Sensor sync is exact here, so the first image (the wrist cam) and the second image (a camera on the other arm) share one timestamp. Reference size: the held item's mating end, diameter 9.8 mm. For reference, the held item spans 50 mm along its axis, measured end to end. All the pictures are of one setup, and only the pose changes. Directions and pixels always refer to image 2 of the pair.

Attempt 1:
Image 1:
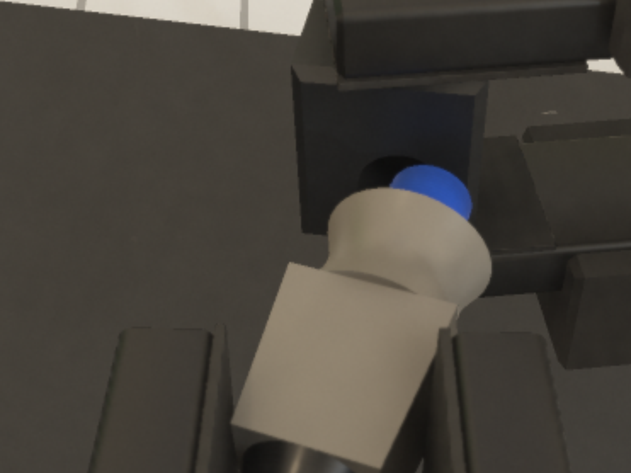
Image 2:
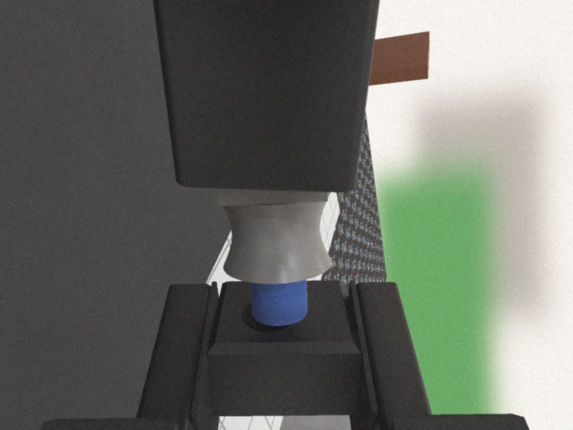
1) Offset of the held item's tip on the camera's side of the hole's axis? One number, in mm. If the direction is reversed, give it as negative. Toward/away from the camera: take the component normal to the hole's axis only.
4.1
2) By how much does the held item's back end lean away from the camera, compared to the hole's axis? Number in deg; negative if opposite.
11

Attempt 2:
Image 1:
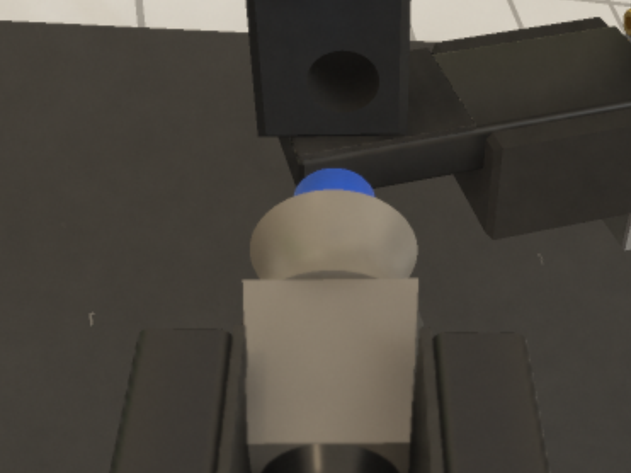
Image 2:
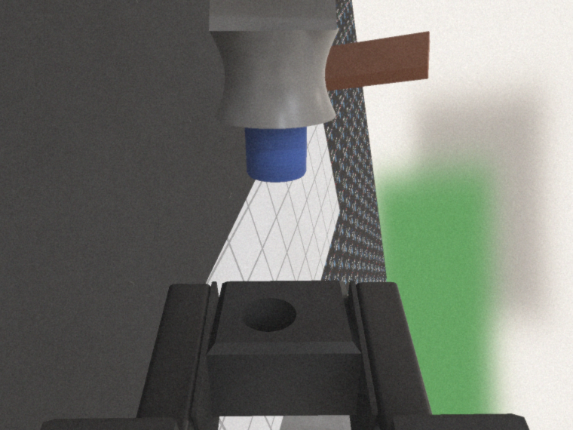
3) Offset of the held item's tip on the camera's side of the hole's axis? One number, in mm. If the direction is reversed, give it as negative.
-0.9
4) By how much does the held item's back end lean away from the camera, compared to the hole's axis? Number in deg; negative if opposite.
0

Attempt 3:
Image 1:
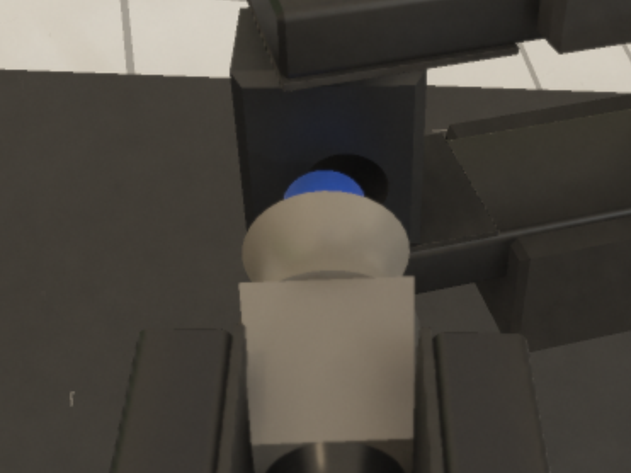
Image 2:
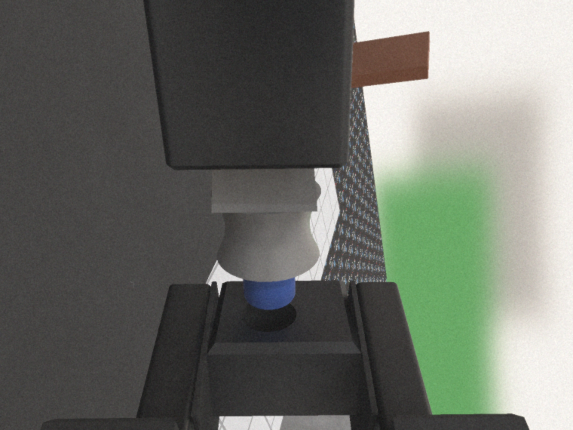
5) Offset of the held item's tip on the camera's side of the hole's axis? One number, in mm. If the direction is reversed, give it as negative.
-2.6
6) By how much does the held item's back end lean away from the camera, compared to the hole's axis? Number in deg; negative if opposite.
-2

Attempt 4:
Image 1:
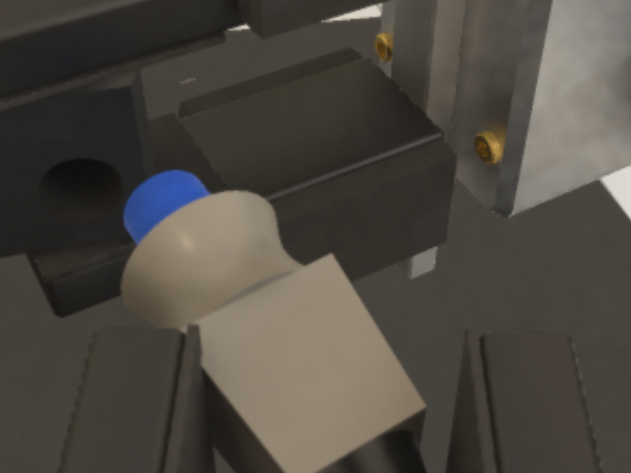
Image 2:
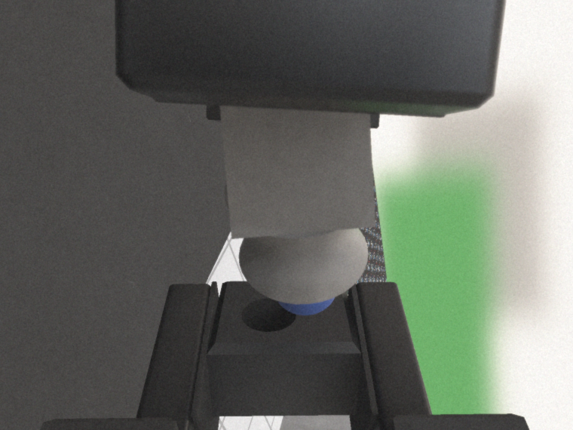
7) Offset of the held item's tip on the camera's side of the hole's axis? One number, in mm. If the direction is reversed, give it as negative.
9.1
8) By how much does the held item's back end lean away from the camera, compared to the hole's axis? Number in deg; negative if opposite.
-19

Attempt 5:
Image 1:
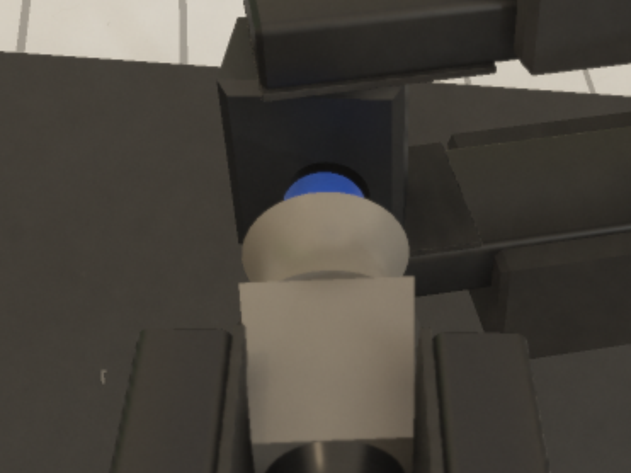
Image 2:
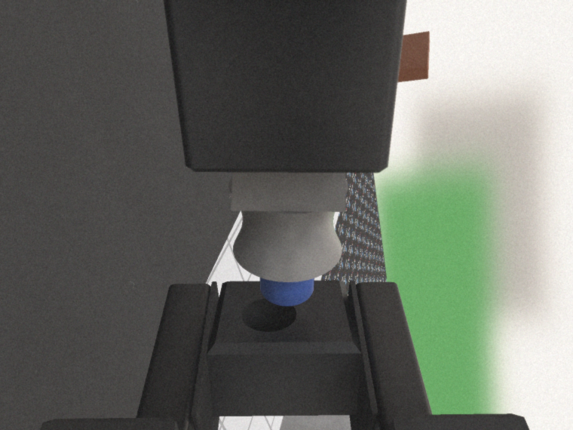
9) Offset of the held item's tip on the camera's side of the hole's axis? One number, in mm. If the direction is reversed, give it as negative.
0.1
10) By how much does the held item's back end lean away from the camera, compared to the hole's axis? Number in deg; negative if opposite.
-8

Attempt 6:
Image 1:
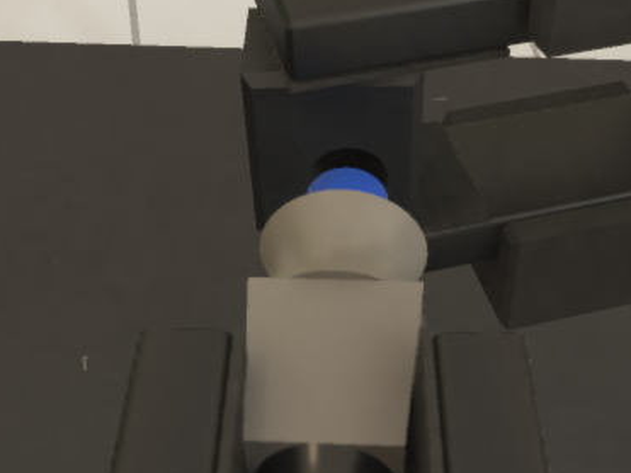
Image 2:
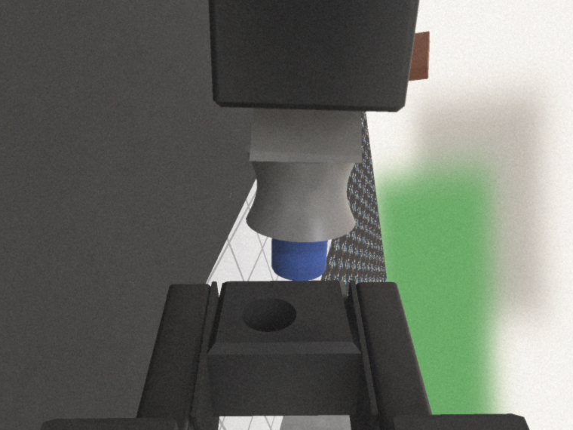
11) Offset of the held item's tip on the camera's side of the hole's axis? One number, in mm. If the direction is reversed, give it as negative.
-0.1
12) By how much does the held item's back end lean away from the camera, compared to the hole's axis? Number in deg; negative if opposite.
3
